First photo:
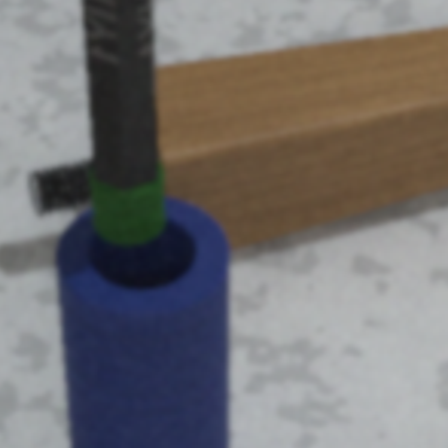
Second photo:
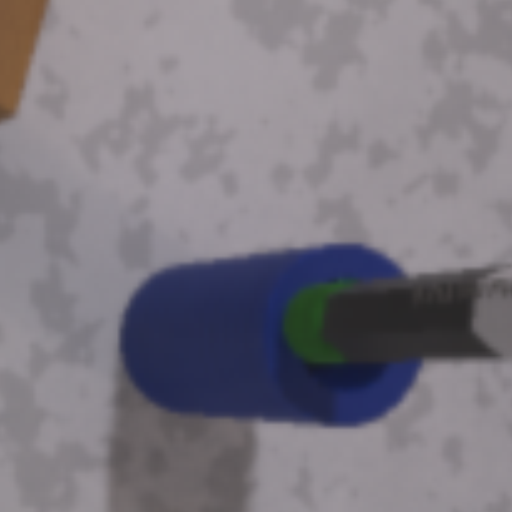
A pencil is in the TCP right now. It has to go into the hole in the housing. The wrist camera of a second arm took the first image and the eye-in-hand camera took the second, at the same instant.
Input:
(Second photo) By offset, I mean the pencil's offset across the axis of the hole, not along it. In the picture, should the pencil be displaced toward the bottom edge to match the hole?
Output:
Yes
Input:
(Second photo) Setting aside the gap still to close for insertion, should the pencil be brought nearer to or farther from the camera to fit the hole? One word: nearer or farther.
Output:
farther
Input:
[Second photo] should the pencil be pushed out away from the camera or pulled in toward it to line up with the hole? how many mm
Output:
pushed out away from the camera, 4.7 mm
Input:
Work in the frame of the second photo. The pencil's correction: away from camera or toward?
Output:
Away from the camera.
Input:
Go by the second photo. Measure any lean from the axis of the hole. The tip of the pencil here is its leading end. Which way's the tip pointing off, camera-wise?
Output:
Away from the camera.
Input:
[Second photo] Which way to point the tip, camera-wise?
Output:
Toward the camera.
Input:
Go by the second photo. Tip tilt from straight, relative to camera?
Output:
2° away from the camera.
